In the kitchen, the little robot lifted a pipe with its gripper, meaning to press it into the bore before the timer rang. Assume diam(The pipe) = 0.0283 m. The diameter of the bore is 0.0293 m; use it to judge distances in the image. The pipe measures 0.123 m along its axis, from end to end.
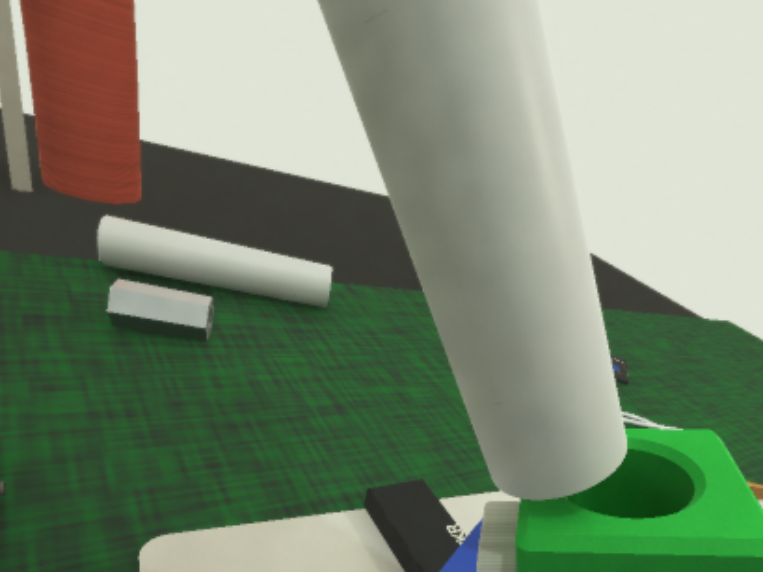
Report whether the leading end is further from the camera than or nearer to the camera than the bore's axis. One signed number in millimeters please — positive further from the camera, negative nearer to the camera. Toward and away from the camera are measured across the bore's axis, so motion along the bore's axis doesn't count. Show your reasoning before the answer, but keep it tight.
Leading end at (557, 454), bore at (625, 472)
Gap along the axis ≈ 6.5 mm
Pushed straight in, it lands at (557, 482)
Its miss has a component of 13.9 px nearer to the camera
Scale that way ≈ 2.48 px/mm
Offset = 13.9 / 2.48 = 5.6 mm
=> -5.6
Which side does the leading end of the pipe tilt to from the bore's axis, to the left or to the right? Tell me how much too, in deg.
13° right
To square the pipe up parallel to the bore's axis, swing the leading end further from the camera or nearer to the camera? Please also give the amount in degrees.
5° nearer
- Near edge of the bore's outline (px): (627, 511)
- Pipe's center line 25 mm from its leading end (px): (525, 340)
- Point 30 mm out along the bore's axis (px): (636, 335)
